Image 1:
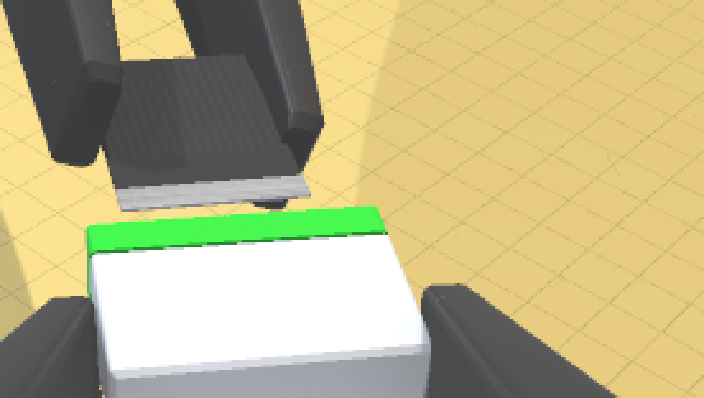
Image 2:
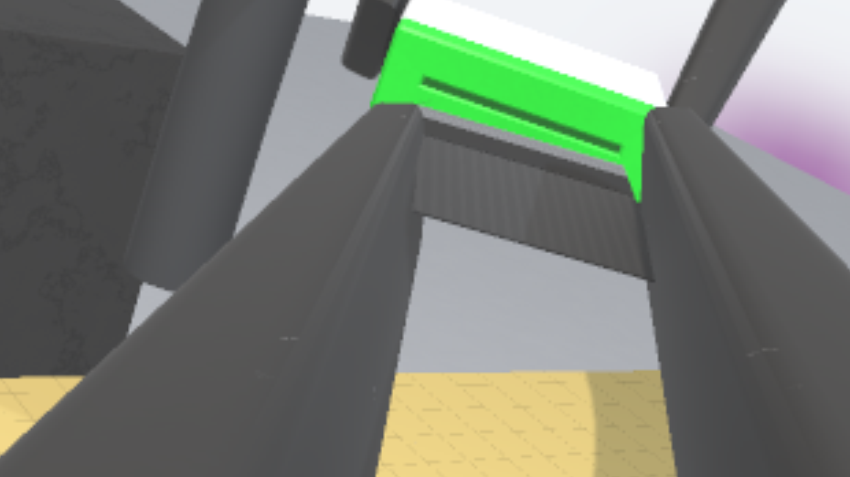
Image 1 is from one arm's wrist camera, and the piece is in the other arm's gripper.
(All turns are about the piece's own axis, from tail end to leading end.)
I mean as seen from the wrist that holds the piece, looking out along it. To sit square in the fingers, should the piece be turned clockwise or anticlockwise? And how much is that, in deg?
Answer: 17 degrees anticlockwise
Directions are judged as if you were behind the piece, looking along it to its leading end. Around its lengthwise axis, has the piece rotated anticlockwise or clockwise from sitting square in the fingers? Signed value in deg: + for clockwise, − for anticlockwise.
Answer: +17
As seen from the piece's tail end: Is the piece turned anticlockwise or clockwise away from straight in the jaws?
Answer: Clockwise
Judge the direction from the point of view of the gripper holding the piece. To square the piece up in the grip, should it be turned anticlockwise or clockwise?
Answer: Anticlockwise
